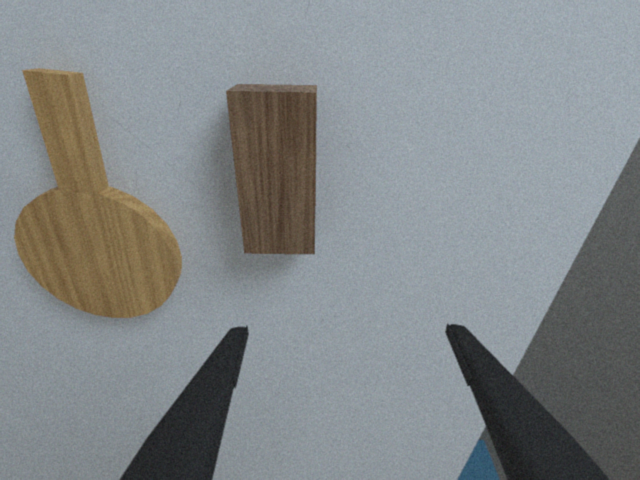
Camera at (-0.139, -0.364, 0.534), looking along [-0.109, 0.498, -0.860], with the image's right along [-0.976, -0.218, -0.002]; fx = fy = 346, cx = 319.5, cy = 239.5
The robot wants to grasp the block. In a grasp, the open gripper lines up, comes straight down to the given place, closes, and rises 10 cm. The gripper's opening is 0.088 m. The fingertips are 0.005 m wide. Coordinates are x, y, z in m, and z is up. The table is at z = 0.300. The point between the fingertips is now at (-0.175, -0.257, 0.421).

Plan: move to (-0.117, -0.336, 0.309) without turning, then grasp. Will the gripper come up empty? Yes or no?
Yes

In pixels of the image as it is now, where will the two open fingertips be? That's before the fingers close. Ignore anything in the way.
(200, 79) and (349, 77)
